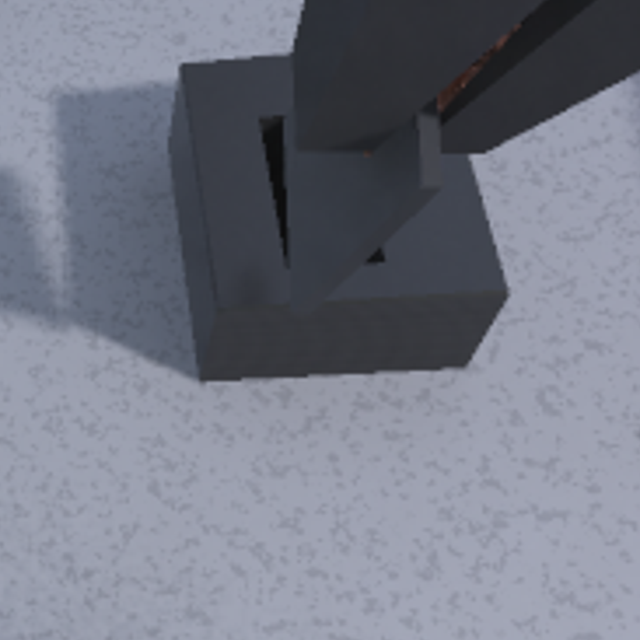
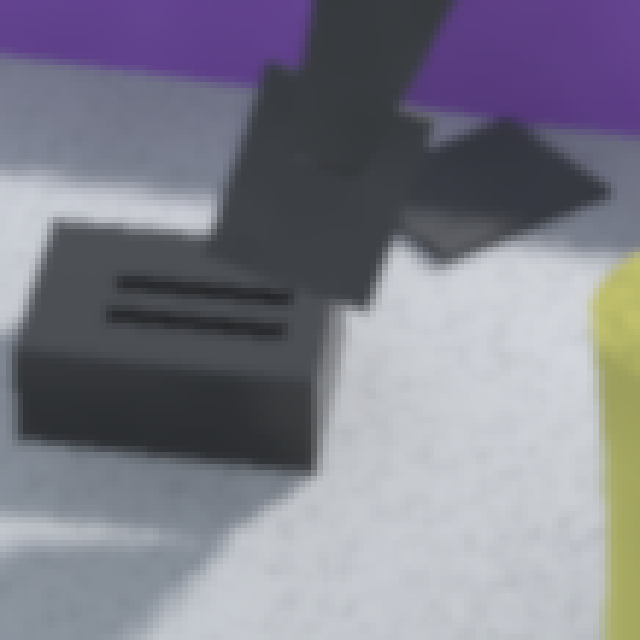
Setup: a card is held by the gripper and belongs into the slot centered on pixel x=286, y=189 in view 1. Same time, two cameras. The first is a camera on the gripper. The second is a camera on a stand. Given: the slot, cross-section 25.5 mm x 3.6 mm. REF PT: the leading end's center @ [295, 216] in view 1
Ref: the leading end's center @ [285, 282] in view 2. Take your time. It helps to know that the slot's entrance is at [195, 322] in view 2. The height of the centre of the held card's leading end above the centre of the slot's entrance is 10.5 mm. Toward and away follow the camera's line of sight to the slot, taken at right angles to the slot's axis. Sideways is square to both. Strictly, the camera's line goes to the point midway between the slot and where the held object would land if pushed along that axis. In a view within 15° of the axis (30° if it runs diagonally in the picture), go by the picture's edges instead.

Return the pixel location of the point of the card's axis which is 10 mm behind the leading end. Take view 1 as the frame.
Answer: [328, 176]
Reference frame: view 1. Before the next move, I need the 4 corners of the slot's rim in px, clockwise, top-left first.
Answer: [258, 117], [286, 115], [317, 267], [286, 269]
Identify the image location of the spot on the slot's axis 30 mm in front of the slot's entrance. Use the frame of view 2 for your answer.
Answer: [189, 146]
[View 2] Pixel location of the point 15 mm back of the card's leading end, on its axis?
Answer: [316, 193]
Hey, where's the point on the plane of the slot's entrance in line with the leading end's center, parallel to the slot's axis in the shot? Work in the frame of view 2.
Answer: [286, 343]
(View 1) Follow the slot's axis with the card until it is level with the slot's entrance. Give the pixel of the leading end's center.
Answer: [278, 272]
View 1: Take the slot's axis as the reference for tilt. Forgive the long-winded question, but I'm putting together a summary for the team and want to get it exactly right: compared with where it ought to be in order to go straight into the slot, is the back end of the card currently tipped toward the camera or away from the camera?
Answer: Toward
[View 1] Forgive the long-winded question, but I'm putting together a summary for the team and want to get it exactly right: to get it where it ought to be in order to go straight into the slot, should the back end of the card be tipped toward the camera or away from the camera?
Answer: Away
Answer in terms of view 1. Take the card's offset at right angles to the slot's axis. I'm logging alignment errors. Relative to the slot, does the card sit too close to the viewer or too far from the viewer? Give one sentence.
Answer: It sits too close to the viewer.
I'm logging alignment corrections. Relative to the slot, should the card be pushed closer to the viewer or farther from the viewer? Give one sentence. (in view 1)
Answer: It should be pushed farther from the viewer.
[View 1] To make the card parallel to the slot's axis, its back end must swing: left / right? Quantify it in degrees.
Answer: Left, 12°
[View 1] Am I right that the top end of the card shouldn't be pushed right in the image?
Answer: Yes
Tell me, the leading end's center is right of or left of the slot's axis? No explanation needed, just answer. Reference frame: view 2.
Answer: Right
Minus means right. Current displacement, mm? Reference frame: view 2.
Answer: -12.7 mm
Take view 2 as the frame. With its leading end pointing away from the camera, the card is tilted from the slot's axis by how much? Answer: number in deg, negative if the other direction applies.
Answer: -4
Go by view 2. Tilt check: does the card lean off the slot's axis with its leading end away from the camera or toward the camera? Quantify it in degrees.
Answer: Toward, 4°
